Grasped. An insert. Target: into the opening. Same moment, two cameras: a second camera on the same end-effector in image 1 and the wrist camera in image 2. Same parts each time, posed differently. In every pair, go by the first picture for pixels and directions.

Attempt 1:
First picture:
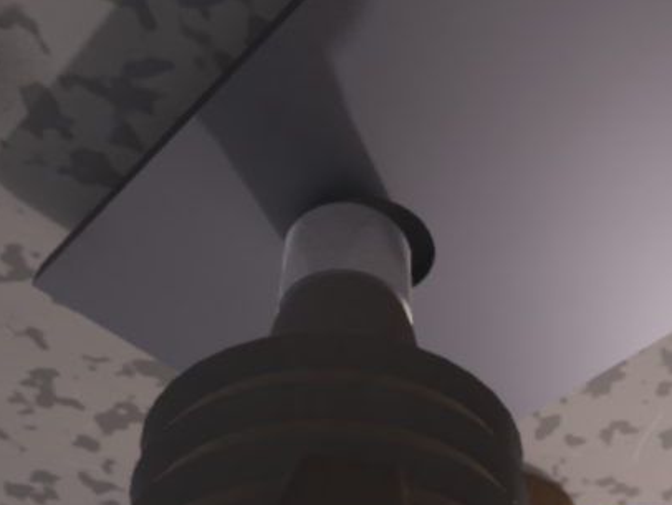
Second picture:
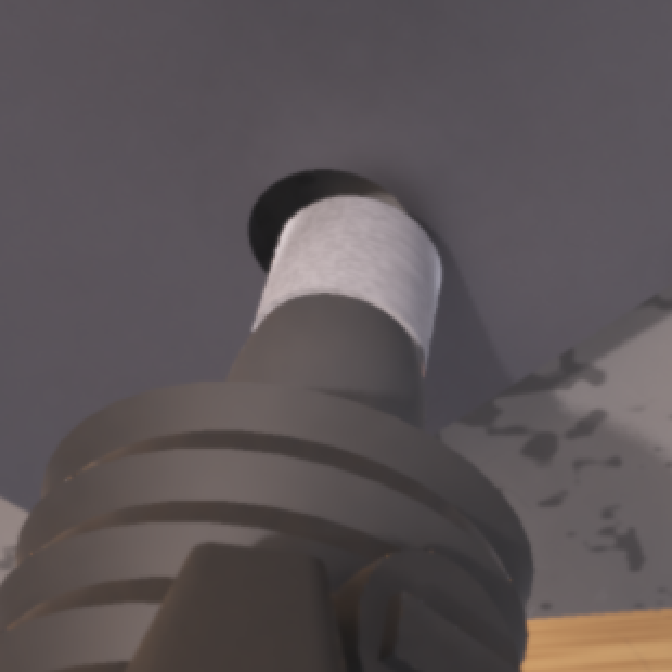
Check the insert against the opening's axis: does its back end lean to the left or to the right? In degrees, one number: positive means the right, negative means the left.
+4.8
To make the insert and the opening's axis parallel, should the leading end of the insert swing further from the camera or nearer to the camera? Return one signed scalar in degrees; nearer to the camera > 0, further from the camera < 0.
+2.5
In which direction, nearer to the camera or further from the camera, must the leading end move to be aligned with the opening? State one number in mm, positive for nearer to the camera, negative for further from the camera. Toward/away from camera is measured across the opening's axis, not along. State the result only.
0
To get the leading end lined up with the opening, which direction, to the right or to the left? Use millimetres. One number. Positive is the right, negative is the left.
+4
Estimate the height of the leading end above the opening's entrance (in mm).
2 mm

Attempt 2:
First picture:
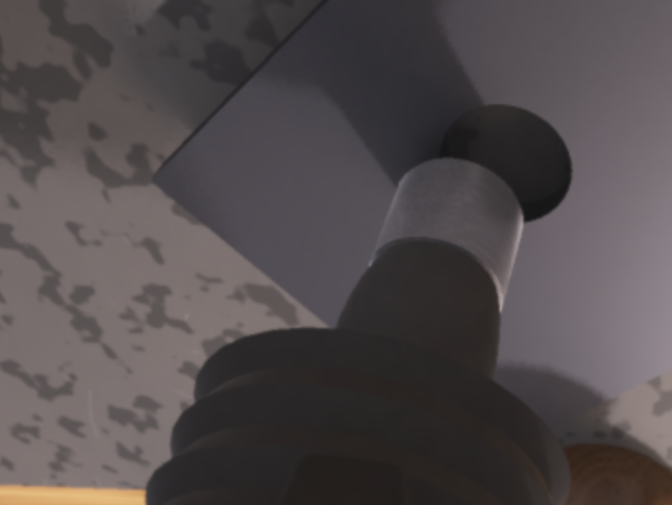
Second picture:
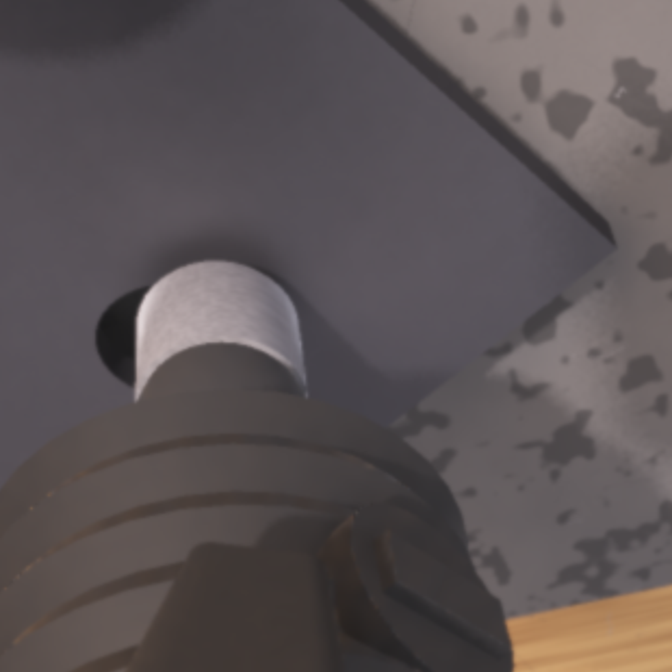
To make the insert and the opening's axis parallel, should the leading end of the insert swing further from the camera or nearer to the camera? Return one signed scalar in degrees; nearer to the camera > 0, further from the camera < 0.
-7.9
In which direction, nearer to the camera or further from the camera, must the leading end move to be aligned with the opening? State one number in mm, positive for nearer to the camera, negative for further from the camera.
+7
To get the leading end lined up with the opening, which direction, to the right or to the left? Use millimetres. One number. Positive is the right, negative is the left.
+5
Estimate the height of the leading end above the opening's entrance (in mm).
4 mm

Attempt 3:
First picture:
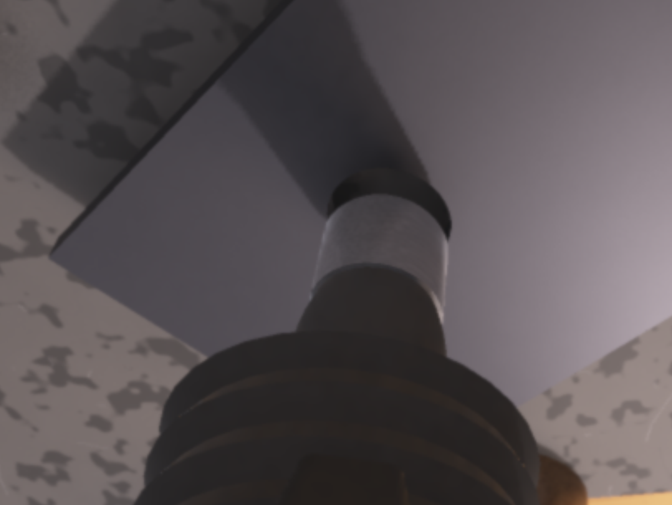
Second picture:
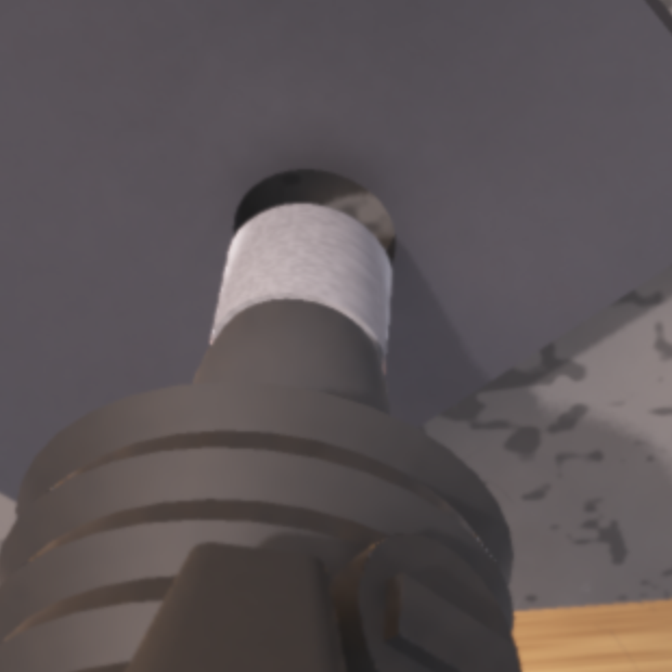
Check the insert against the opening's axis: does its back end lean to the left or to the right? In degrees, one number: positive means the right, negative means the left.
0.0
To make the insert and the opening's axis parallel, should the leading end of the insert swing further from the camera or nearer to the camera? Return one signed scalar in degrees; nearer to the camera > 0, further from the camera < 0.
0.0
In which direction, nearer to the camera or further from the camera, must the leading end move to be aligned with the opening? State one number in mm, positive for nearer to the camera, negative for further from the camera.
0
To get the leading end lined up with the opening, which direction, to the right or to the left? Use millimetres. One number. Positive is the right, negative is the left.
0
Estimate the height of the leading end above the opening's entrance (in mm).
6 mm
